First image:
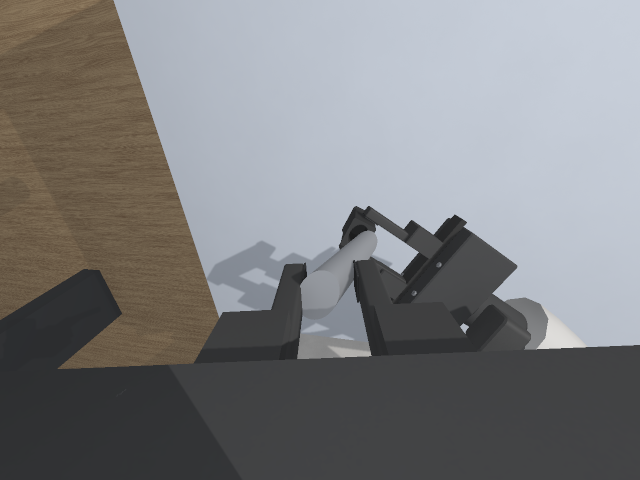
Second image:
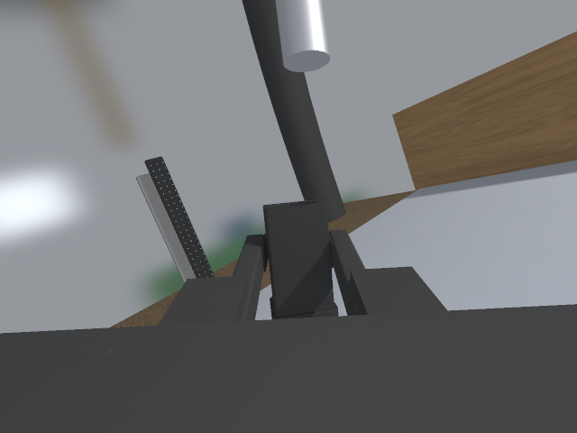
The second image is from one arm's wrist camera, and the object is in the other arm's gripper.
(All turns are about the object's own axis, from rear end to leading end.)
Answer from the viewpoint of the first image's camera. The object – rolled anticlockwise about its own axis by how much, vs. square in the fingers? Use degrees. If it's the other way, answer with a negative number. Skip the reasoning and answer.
-33
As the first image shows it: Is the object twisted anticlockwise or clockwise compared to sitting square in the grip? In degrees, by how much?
33° clockwise
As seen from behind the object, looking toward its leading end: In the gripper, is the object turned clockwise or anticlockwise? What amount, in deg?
33° clockwise
